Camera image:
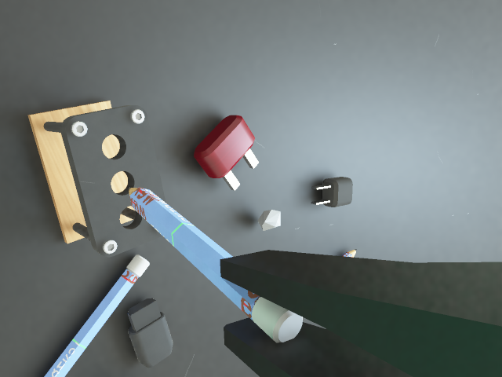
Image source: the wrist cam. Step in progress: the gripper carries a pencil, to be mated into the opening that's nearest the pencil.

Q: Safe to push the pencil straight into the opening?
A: Not yet. Swing the pencil's back end 11.5 deg up in the image, pivoting on its leading end. Shift the pencil 1.5 mm up in the image and 1.6 mm farther from the camera. Then guide it straight in.

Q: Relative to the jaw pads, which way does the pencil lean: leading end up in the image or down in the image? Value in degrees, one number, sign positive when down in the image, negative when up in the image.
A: -18.4

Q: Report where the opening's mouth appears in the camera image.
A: [123, 183]

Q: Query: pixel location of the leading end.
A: [129, 188]

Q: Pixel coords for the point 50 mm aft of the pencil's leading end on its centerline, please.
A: [181, 233]

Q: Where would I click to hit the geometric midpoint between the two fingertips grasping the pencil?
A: [244, 294]

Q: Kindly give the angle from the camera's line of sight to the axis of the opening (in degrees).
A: 24.8 deg

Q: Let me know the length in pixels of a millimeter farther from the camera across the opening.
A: 2.0

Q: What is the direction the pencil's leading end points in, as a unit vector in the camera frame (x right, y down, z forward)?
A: [-0.59, -0.33, 0.74]

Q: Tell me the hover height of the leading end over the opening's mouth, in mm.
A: 11.5 mm

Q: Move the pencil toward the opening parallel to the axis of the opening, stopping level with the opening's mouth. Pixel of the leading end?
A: [118, 185]

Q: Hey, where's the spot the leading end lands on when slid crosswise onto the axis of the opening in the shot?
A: [133, 186]
